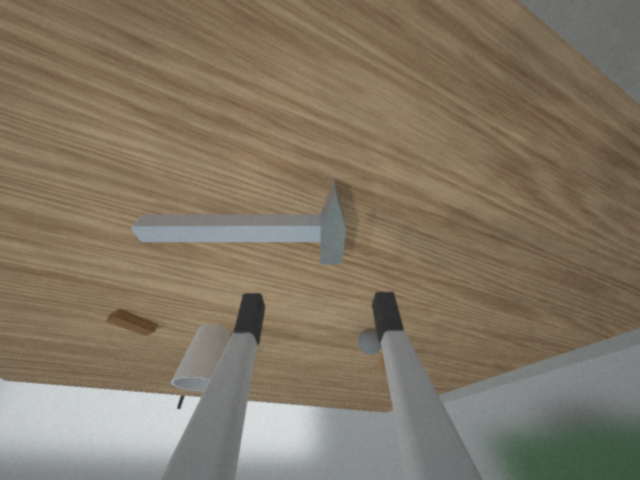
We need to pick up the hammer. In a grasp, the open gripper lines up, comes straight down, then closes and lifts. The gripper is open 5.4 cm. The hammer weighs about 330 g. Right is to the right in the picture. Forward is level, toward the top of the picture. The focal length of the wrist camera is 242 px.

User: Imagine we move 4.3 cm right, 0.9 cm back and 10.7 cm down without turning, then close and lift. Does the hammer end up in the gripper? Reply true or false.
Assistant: false
